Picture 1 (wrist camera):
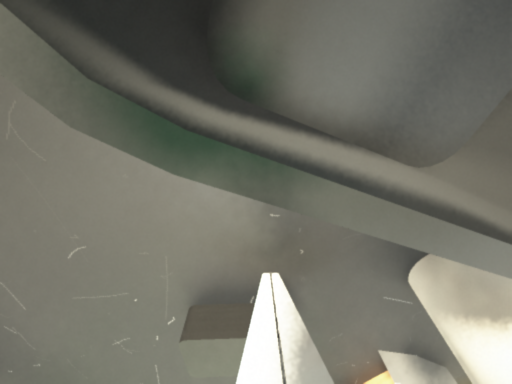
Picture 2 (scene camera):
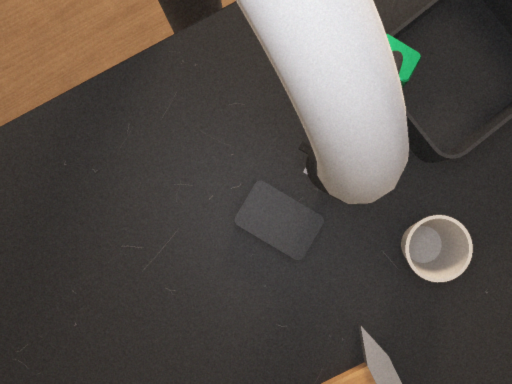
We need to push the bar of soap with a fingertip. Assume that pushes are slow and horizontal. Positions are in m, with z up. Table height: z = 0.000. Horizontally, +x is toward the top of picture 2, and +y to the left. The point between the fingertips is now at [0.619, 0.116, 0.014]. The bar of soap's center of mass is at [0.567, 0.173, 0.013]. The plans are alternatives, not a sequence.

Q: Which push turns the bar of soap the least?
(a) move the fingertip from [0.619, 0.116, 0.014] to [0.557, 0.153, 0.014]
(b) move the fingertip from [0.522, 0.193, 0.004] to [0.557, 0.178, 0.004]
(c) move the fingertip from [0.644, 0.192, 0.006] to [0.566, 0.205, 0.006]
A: (b)

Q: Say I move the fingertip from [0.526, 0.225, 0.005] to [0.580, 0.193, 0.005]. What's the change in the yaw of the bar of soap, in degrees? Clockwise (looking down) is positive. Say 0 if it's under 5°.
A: 32

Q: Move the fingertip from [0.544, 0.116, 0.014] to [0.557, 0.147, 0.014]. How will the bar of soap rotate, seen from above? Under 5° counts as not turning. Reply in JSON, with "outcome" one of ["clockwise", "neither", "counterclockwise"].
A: {"outcome": "neither"}

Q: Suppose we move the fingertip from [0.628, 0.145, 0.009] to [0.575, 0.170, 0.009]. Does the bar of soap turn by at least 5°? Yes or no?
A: No

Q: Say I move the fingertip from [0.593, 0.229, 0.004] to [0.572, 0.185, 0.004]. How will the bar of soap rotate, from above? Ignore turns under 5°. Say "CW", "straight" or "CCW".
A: straight

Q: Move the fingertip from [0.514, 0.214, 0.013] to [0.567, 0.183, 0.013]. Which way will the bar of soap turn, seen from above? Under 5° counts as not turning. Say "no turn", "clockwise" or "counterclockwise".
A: clockwise
